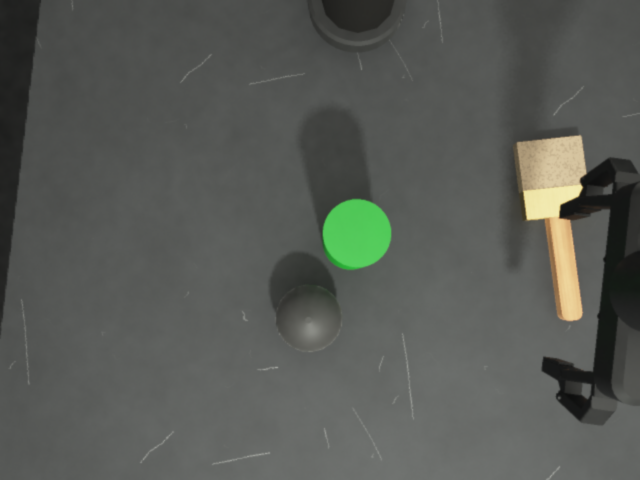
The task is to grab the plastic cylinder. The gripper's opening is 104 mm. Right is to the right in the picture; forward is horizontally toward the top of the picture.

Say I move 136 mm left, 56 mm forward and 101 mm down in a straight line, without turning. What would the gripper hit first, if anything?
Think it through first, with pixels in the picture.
Path of the gripper's tip: (558, 288) to (367, 225)
Height above the table: 103 mm to 2 mm
After 160 mm, the body of the gripper hits the plastic cylinder at (391, 234).
Answer: The plastic cylinder
